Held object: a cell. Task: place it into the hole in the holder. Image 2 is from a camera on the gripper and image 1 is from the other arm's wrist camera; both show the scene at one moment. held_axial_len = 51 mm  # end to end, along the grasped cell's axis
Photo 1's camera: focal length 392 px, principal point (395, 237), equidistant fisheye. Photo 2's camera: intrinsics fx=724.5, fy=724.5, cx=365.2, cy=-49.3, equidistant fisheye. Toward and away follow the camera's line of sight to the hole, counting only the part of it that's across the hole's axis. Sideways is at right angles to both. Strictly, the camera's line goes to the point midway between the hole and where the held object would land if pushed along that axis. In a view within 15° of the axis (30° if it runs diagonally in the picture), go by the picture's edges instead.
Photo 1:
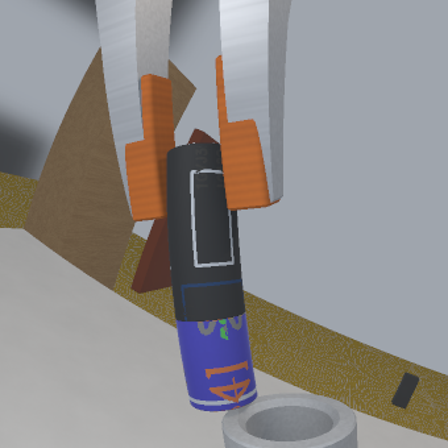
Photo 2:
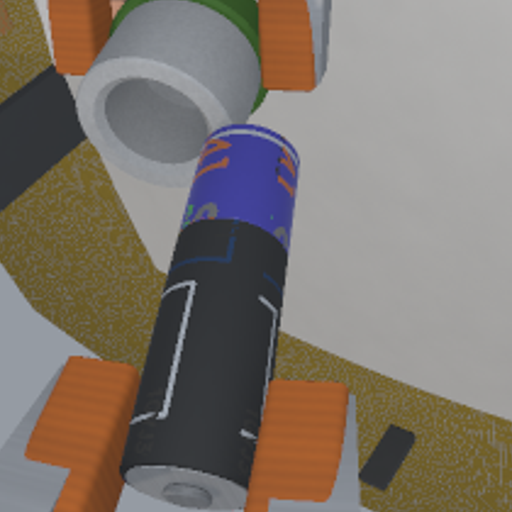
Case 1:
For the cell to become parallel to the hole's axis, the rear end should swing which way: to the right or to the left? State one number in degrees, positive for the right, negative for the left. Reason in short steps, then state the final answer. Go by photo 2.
Tip at (250, 158)
50 mm back along its center line: (188, 490)
If it were straight, that would be at (145, 480)
The difference has a component of 42.7 px to the right
At about 10.01 px/mm, that's 42.7 / 10.01 = 4.3 mm
Its rear end leans asin(4.3 / 50) = 5° that way, so its tip points to the left
So: -5
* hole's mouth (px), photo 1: (288, 417)
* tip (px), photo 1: (224, 399)
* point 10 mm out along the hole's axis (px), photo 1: (284, 367)
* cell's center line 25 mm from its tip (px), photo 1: (206, 277)
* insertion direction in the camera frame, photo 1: [0.00, 1.00, -0.01]
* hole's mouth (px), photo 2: (152, 129)
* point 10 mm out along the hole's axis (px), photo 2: (129, 175)
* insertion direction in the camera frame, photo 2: [0.11, -0.46, 0.88]
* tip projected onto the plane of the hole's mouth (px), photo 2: (251, 155)
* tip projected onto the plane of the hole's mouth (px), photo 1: (224, 402)
